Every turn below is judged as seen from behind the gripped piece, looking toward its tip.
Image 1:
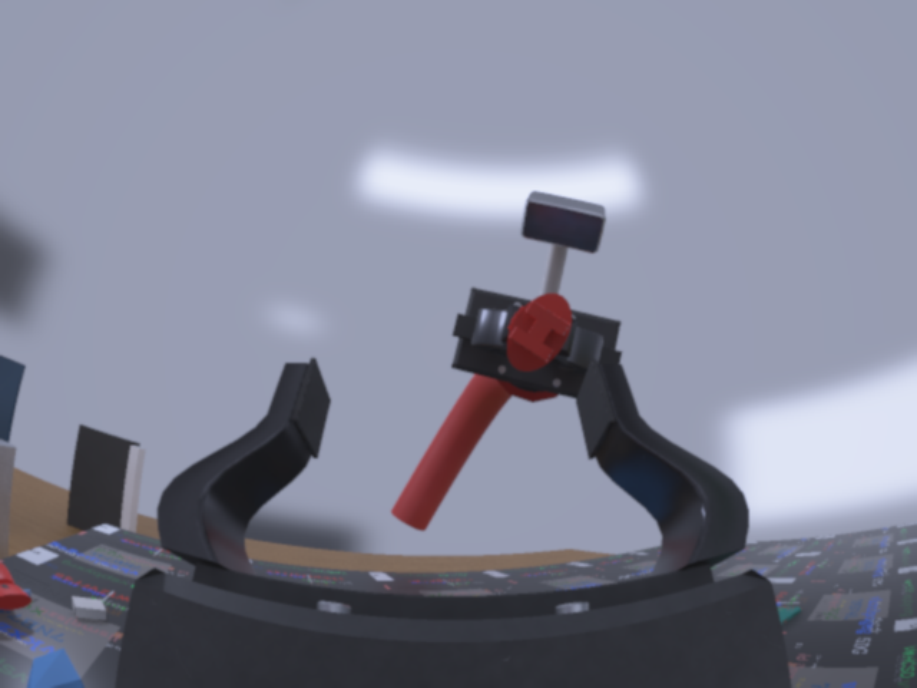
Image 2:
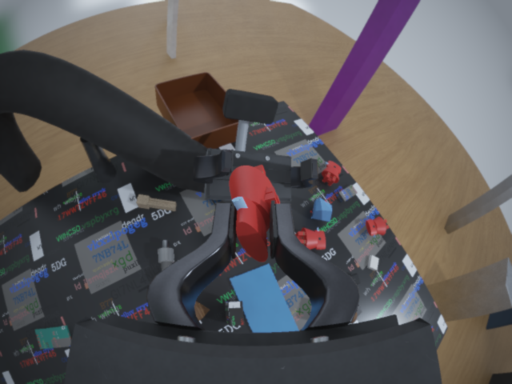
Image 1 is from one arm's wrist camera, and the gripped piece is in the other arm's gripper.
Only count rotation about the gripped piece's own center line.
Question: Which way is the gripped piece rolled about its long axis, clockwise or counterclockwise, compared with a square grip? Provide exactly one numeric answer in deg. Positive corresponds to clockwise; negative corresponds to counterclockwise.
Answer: -19.5

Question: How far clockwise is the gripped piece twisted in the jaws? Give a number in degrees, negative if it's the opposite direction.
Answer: -19.5
